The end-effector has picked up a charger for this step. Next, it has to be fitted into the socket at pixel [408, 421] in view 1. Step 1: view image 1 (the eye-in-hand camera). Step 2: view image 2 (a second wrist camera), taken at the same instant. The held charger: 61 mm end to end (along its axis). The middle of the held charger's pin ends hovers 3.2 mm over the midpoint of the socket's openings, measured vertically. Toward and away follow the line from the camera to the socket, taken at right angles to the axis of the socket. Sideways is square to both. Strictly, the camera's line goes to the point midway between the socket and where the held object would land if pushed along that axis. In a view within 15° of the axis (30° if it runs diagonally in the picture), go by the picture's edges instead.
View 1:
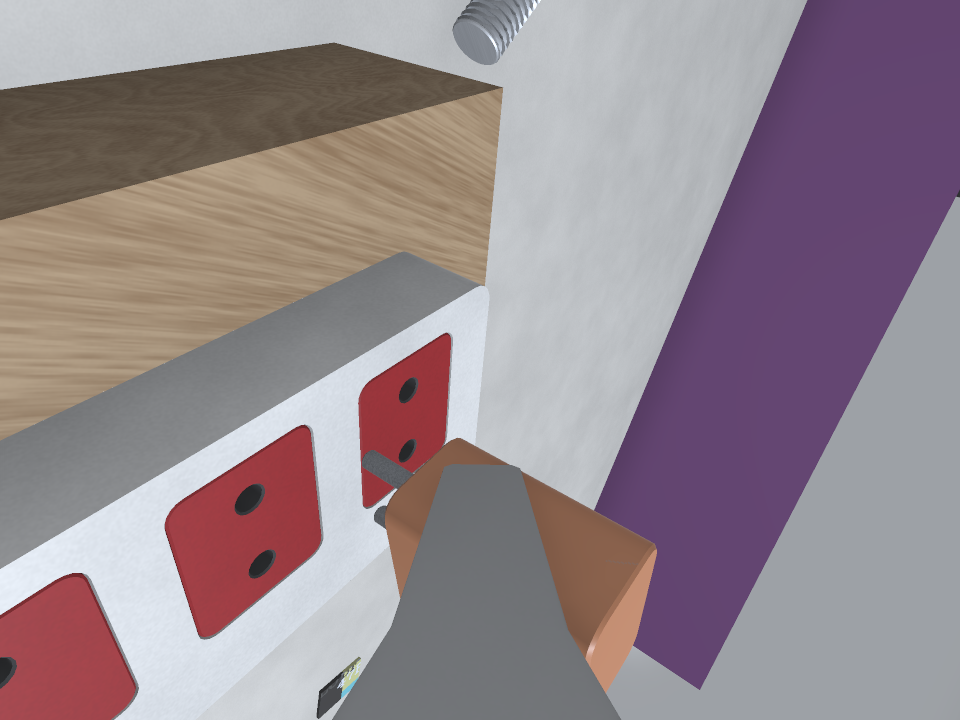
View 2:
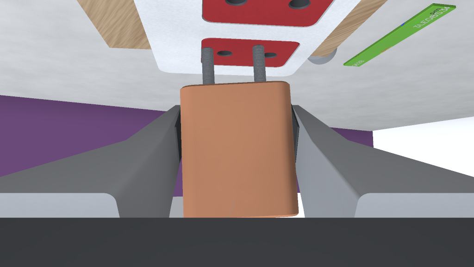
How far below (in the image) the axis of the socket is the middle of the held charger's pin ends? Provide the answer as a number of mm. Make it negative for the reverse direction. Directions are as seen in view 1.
16.6
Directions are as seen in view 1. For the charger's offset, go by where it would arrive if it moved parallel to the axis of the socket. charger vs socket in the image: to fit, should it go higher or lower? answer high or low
high
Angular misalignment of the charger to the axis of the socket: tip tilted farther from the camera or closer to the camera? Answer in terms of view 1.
farther
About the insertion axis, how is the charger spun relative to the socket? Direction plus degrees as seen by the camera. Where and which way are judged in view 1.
CCW 7°
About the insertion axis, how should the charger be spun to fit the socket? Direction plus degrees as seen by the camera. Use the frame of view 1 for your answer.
CW 7°
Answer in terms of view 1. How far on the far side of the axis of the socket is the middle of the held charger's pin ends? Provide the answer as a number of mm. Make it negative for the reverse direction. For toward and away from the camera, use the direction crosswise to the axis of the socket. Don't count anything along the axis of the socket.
-2.7
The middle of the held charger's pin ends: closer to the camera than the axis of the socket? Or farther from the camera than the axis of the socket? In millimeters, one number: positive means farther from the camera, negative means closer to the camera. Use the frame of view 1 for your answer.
-2.7
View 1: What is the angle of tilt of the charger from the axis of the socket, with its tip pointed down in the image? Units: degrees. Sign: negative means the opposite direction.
1
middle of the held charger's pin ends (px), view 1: (373, 486)
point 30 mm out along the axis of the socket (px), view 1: (512, 484)
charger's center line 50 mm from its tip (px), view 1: (563, 609)
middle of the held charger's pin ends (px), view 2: (232, 47)
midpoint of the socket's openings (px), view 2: (247, 54)
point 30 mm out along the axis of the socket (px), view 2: (247, 124)
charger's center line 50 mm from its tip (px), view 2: (239, 182)
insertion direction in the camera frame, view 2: [0.00, -0.99, 0.13]
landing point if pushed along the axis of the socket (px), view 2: (232, 39)
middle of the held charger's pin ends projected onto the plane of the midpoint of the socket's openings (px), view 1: (363, 479)
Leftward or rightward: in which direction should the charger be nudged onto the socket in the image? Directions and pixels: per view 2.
Rightward
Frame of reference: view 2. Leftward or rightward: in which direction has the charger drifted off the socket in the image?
Leftward
